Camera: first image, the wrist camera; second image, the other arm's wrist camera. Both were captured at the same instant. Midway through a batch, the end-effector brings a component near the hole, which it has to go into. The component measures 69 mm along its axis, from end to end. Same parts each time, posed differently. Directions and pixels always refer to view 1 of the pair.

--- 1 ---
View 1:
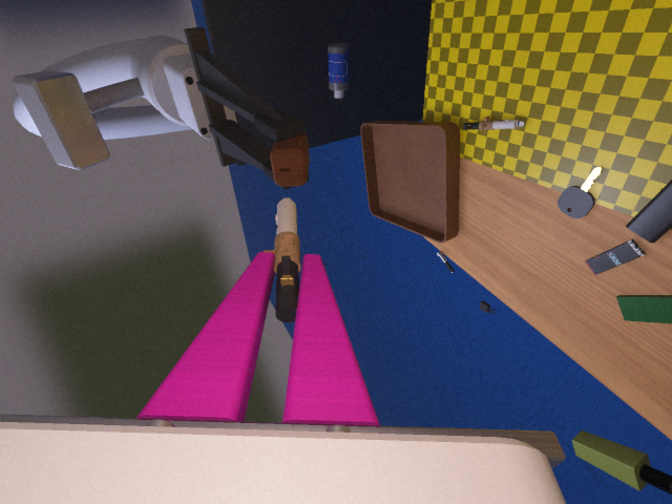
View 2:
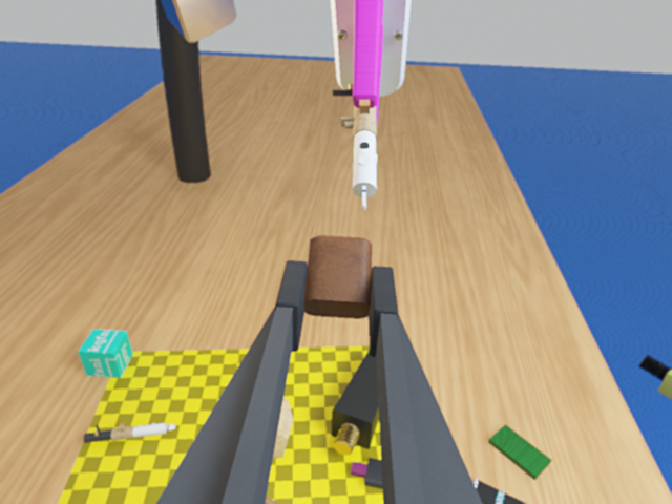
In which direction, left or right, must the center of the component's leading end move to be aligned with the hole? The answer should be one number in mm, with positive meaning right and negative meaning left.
-4

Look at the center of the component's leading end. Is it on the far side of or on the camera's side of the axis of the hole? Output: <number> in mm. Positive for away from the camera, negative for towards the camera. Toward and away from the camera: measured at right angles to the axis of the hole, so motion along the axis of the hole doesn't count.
6

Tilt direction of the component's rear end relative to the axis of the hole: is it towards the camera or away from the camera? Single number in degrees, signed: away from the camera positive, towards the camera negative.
-4

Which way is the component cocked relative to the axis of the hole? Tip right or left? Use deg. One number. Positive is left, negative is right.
7

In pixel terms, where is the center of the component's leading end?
[286, 198]

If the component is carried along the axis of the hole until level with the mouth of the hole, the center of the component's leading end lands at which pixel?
[290, 182]

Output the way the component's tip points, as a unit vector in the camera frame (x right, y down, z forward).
[-0.12, -0.63, 0.77]

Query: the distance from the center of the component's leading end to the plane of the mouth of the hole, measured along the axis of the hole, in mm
14

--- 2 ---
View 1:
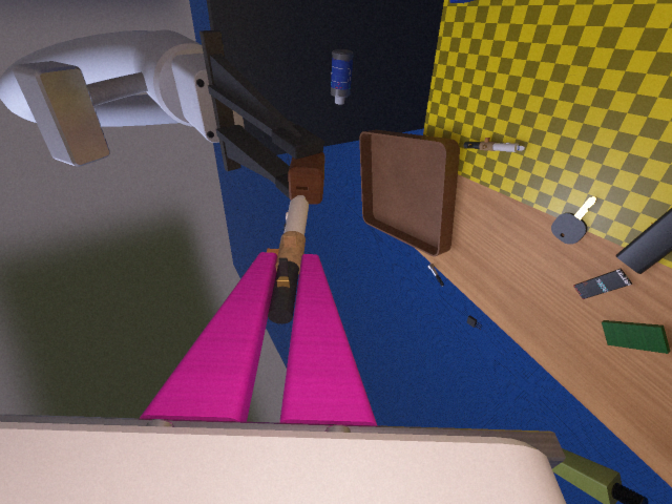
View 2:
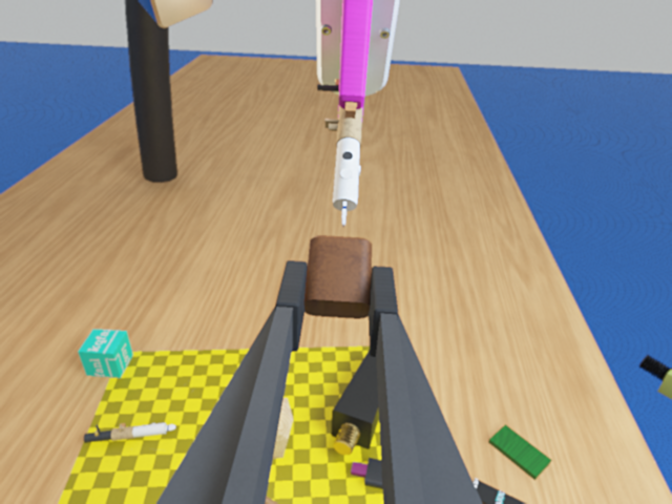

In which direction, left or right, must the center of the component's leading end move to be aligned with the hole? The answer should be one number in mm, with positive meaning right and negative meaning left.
0

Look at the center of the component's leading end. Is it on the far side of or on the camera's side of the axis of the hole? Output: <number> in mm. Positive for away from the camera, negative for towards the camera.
0

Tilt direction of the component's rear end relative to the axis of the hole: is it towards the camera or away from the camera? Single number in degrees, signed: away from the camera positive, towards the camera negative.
0

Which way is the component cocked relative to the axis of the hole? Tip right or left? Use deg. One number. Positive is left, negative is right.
0

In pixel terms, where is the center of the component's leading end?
[300, 195]

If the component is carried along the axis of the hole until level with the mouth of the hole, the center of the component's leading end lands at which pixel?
[302, 188]

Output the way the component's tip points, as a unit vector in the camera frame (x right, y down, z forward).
[0.01, -0.66, 0.76]

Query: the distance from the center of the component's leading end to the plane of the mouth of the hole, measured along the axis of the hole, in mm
6

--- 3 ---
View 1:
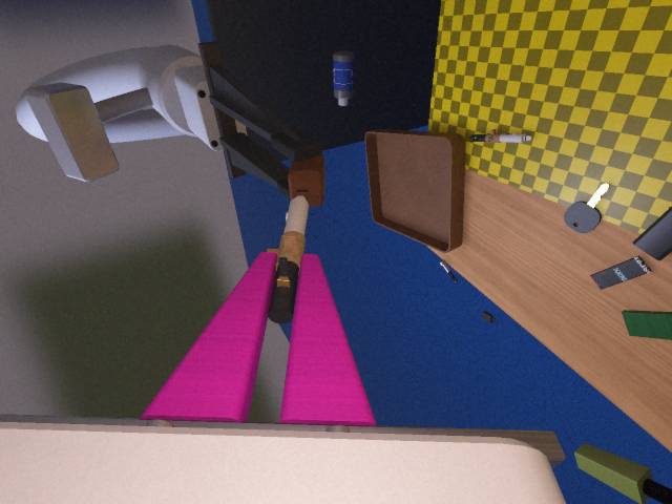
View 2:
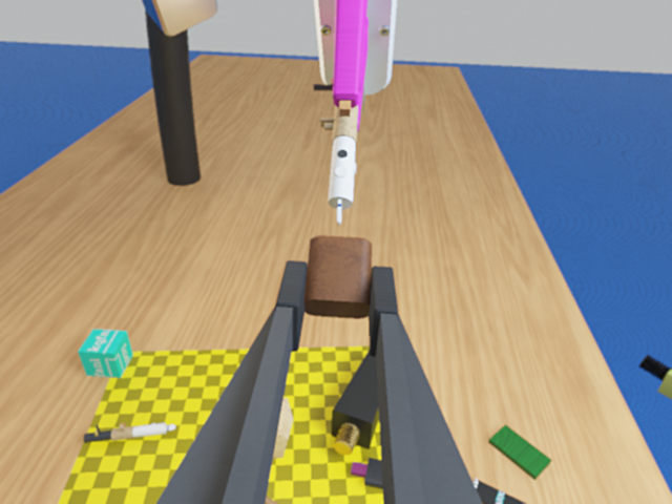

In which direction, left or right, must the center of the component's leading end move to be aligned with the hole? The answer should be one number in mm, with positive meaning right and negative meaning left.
0

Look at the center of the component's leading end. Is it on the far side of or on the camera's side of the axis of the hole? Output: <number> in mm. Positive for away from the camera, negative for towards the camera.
-1

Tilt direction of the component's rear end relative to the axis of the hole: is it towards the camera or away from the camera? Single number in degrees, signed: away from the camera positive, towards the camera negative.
0

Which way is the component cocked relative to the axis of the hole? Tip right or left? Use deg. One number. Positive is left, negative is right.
0

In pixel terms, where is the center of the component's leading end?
[300, 196]

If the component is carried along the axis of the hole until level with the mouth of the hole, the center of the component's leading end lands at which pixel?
[302, 188]

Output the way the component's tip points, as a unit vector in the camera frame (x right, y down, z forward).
[0.01, -0.65, 0.76]

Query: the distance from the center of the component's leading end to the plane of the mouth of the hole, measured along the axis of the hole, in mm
7
